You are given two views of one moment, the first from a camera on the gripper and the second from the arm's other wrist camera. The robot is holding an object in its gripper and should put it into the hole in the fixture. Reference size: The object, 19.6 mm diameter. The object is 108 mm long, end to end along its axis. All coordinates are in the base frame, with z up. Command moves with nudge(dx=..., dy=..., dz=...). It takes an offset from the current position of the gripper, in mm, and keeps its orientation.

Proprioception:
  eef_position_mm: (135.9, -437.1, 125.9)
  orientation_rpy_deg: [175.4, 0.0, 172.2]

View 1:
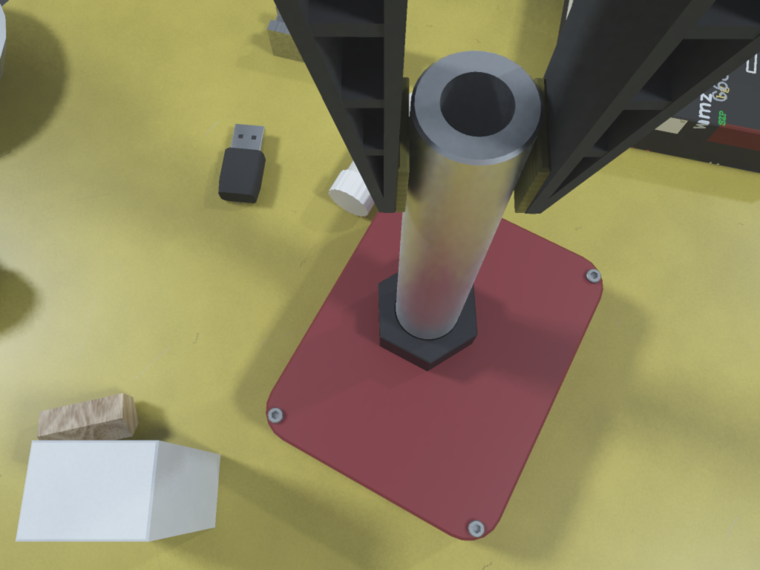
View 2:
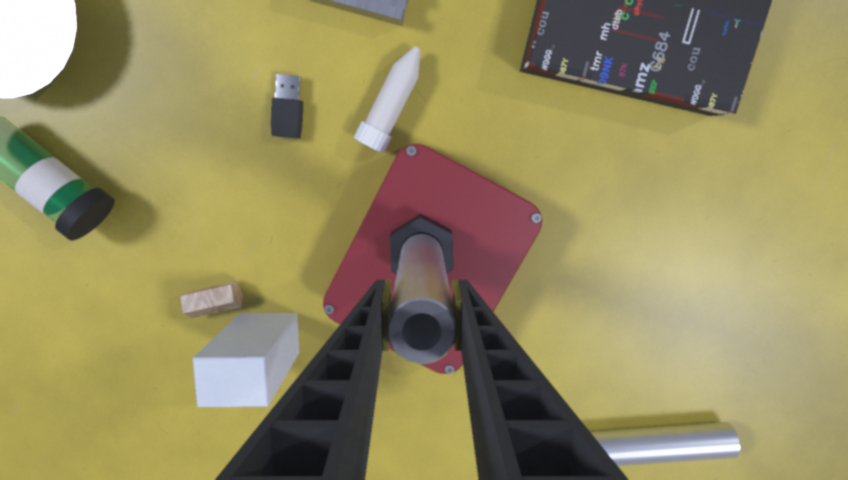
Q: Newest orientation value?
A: [175.4, 0.0, 172.2]
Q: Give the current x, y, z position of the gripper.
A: (135.9, -437.1, 125.9)
